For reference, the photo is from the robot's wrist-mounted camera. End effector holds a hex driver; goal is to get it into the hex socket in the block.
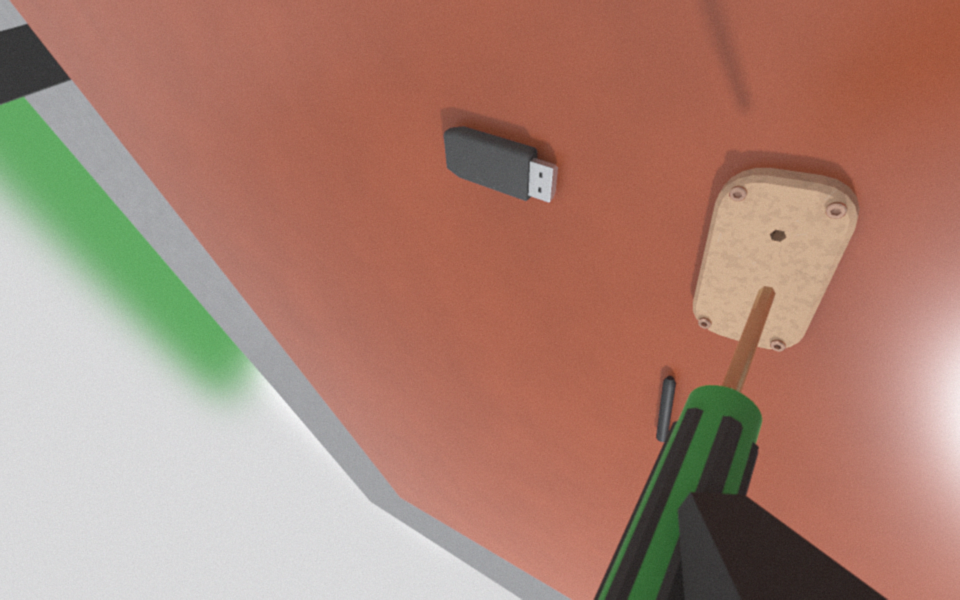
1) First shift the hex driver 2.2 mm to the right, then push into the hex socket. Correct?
No. That move goes the wrong way. Swing the hex driver's tail end 5 degrees away from the viewer, pivoting on its tip. Twist it 4 degrees clockwise, as seen from its tail end. Shift the hex driver 2.2 mm to the left. Then push it straight in.

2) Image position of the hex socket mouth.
[777, 235]

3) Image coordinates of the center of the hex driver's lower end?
[767, 291]

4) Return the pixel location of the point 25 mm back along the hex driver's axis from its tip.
[744, 354]

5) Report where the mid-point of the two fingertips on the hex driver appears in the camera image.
[684, 527]

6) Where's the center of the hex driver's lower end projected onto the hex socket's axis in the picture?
[757, 289]

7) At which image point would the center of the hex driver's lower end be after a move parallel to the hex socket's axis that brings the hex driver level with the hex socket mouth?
[787, 237]
